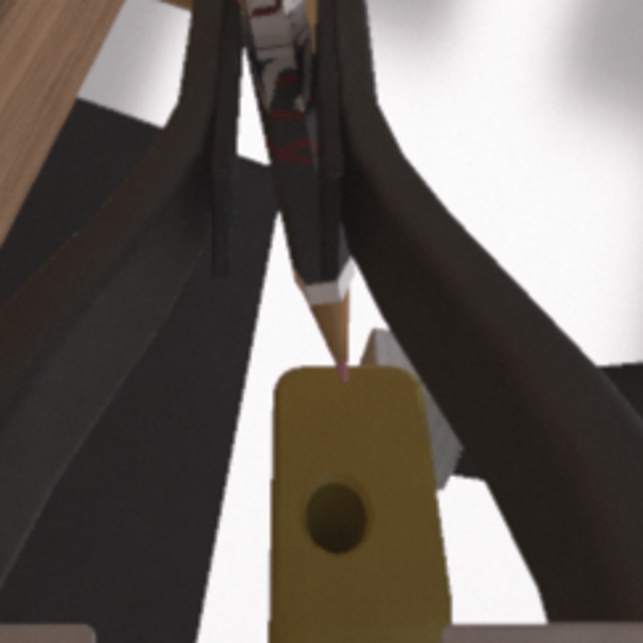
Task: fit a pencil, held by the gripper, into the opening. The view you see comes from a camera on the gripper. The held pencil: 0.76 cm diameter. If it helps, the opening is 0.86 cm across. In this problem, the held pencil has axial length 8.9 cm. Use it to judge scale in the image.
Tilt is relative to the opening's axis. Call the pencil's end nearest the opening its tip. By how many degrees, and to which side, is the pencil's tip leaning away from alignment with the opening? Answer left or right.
10 degrees, right
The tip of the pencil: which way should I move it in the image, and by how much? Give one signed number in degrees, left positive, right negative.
10°
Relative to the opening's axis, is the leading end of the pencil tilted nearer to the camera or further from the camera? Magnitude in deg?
1° further
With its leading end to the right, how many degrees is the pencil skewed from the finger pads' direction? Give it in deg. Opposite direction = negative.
11
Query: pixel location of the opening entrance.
x=336, y=512
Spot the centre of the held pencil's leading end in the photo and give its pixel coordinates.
x=344, y=378
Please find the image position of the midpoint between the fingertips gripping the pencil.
x=279, y=22
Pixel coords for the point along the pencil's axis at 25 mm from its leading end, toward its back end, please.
x=314, y=226
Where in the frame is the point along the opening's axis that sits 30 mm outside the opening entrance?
x=344, y=348
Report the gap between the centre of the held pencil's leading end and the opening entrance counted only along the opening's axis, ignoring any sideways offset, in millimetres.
27
